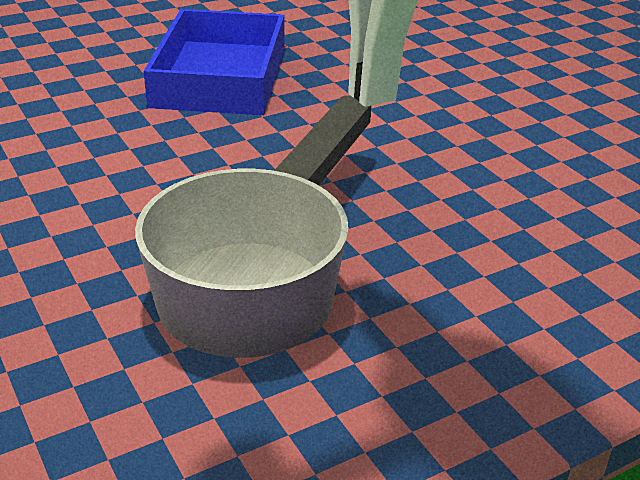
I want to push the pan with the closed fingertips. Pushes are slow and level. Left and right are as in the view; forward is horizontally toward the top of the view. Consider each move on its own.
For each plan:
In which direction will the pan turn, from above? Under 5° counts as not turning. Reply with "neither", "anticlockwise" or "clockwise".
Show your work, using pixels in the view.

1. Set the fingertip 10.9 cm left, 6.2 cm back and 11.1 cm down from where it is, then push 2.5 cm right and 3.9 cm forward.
Center of mass: (252, 258)
Path: (139, 359) to (200, 308)
Looking along the push, its line passes 0.2 cm right of the center of mass.
That leaves almost no lever to turn it.
Answer: neither

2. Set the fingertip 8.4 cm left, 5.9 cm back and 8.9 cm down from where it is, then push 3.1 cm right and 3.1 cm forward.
Center of mass: (252, 258)
Path: (187, 323) to (257, 283)
Looking along the push, its line passes 3.7 cm right of the center of mass.
Pushing on the right turns it counterclockwise.
Answer: anticlockwise

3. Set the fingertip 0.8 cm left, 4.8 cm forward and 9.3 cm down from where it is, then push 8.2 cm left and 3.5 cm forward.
Center of mass: (252, 258)
Path: (345, 205) to (207, 171)
Looking along the push, its line passes 4.9 cm right of the center of mass.
Pushing on the right turns it counterclockwise.
Answer: anticlockwise

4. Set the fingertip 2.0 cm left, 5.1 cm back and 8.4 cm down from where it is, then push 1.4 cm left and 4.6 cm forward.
Center of mass: (252, 258)
Path: (325, 304) to (297, 246)
Looking along the push, its line passes 1.7 cm right of the center of mass.
Pushing on the right turns it counterclockwise.
Answer: anticlockwise

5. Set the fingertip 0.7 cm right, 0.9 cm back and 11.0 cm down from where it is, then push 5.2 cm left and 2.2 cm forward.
Center of mass: (252, 258)
Path: (374, 292) to (278, 265)
Looking along the push, its line passes 0.2 cm right of the center of mass.
That leaves almost no lever to turn it.
Answer: neither
